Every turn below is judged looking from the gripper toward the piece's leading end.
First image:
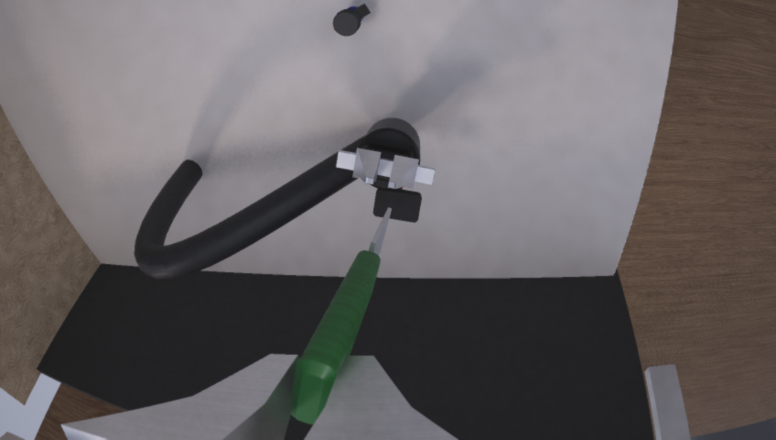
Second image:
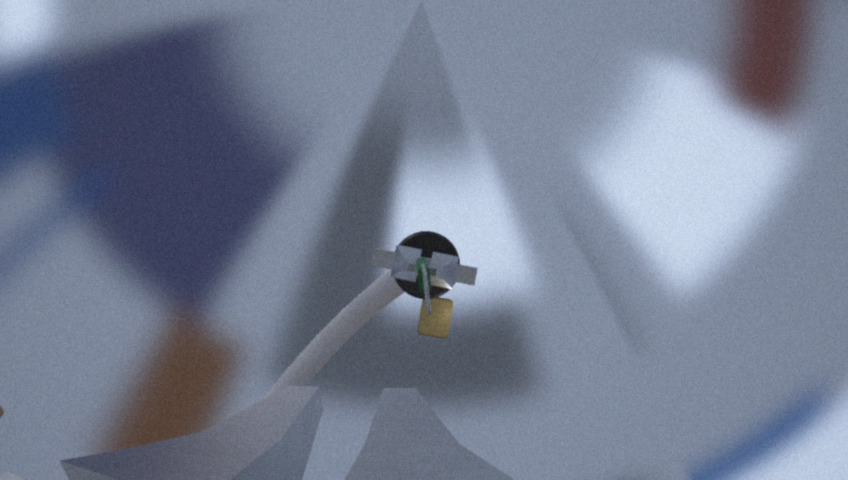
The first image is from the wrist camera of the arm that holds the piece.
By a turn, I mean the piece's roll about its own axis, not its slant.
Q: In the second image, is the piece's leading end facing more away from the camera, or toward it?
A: toward
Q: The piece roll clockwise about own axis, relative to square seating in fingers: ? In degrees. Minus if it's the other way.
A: 17
